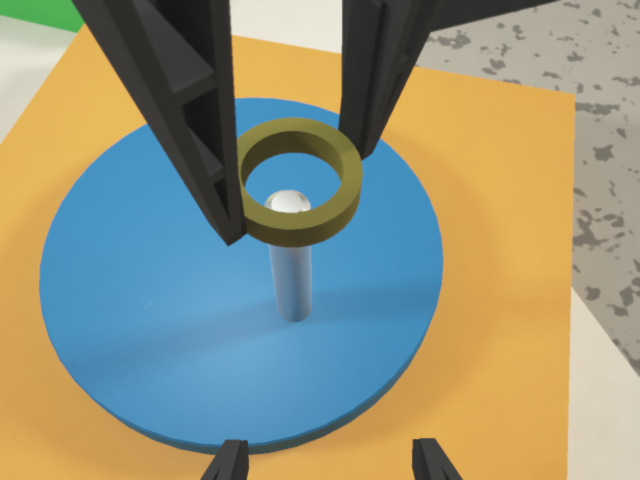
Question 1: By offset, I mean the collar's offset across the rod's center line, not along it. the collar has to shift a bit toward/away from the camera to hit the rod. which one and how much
away, 1.0 mm
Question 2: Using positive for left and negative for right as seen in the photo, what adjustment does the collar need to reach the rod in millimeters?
+1.7 mm
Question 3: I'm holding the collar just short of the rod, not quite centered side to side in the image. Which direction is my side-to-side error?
Rightward.
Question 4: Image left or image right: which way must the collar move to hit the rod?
Image left
